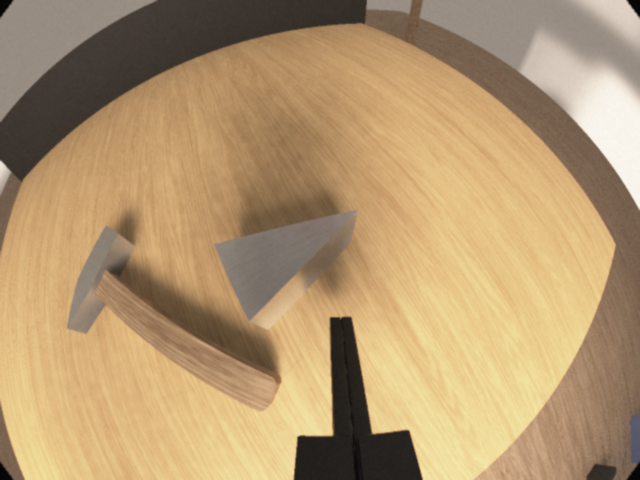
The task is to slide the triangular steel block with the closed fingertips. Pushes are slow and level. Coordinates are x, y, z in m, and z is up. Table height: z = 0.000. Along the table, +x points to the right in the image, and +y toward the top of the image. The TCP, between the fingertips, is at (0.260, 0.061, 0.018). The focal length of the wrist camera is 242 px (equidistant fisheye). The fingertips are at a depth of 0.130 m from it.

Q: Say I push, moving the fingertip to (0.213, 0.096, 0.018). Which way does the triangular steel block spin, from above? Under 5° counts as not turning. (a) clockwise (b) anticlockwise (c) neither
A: a

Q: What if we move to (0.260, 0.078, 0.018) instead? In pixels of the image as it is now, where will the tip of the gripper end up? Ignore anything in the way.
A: (339, 294)

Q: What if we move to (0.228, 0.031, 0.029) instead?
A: (279, 377)
